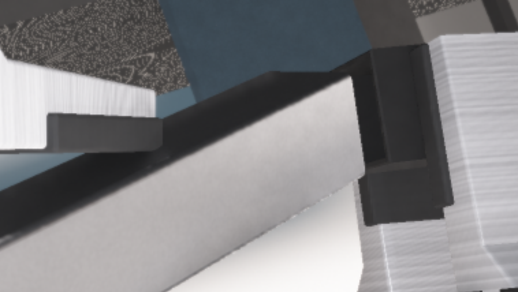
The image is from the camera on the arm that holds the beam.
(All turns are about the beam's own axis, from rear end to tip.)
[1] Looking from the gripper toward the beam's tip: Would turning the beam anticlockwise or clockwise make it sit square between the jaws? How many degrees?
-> 4.9 deg anticlockwise
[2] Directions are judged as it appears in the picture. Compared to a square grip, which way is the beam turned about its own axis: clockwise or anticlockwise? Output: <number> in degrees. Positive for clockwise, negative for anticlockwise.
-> 4.9
